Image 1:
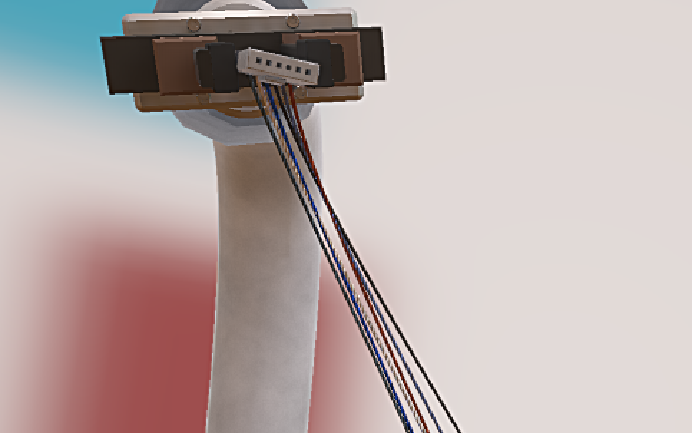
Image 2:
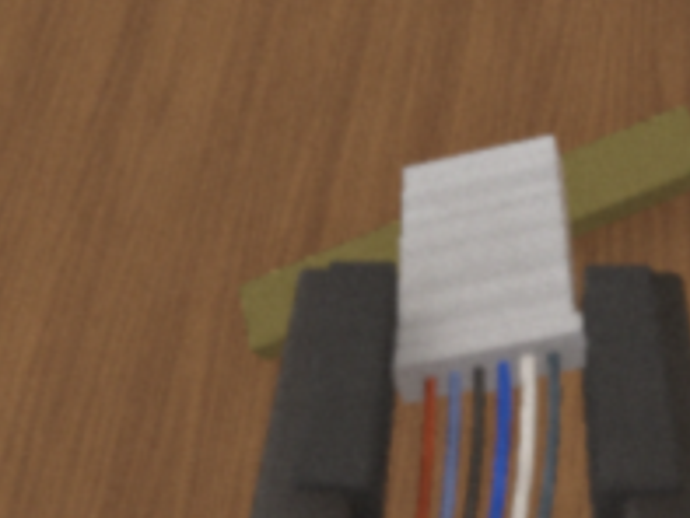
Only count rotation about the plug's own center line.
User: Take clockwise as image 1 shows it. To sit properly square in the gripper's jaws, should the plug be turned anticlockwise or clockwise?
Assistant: anticlockwise
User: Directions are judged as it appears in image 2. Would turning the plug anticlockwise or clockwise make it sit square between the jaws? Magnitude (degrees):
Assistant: 15° clockwise
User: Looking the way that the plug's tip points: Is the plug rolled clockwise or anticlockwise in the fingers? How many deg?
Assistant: 15° anticlockwise
